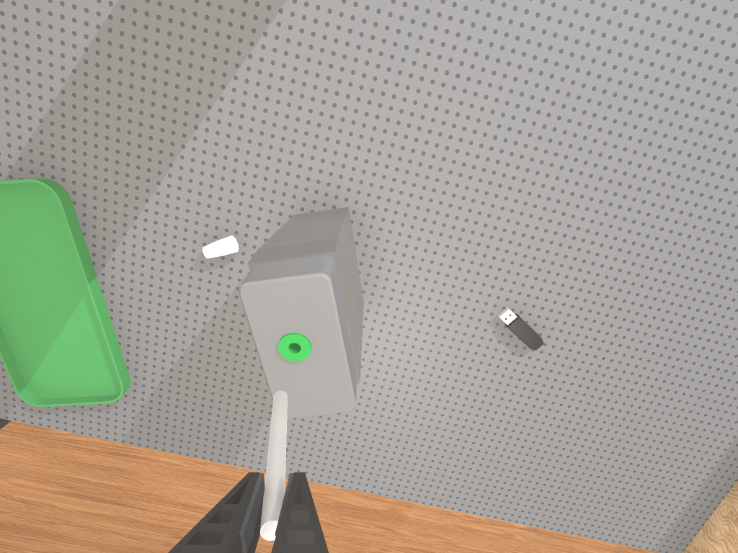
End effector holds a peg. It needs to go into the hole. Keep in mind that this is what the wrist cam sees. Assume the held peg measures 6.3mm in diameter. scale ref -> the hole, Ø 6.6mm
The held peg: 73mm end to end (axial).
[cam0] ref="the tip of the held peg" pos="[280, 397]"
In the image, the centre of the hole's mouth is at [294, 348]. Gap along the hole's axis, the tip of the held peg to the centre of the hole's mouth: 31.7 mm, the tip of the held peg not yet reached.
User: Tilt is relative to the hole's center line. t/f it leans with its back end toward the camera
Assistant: true

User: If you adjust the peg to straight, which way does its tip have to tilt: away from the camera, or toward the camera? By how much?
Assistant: Toward the camera, 16 degrees

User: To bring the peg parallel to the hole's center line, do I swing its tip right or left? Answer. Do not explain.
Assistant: right

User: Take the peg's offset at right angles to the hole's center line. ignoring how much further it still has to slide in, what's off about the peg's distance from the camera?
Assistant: it's too far

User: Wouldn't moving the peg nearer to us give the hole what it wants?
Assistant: Yes

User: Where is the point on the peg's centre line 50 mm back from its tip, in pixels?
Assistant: [275, 471]

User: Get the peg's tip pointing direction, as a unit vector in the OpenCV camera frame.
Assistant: [-0.19, -0.18, 0.97]

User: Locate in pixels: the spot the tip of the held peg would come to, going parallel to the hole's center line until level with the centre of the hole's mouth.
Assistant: [293, 354]

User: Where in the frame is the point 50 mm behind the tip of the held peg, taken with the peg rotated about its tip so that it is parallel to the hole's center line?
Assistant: [249, 502]
